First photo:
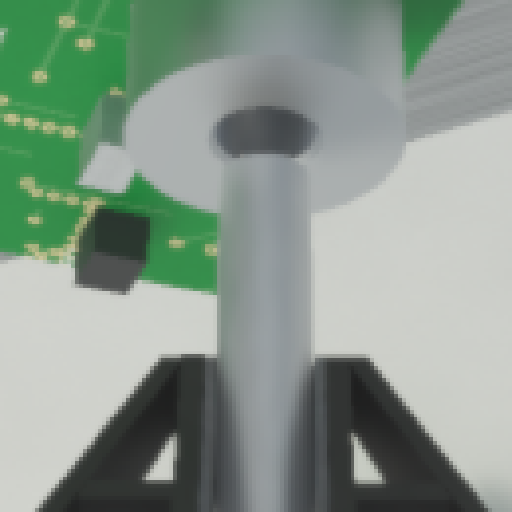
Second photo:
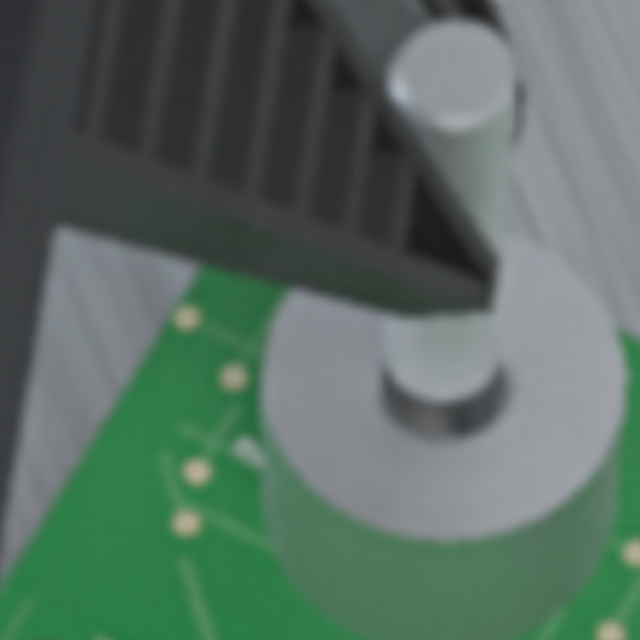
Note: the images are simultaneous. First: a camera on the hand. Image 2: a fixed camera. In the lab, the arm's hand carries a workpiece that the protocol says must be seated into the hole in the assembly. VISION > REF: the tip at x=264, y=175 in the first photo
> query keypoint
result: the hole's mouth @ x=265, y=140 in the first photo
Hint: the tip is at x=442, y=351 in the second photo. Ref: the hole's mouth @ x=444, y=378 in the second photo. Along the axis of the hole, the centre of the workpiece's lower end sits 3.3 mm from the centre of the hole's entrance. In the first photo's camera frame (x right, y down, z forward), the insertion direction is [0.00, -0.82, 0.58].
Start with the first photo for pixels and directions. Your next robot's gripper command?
It's lined up and straight, so push it straight in.
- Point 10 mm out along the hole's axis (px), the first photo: x=264, y=250
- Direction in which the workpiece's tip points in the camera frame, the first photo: [0.00, -0.81, 0.58]
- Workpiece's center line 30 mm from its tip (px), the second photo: x=452, y=97
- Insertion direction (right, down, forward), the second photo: [0.00, 0.48, 0.88]
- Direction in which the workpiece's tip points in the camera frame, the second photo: [0.00, 0.48, 0.88]
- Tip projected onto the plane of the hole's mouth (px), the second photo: x=440, y=377
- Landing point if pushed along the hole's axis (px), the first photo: x=265, y=139

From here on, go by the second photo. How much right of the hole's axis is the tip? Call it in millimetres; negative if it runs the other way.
-0.2
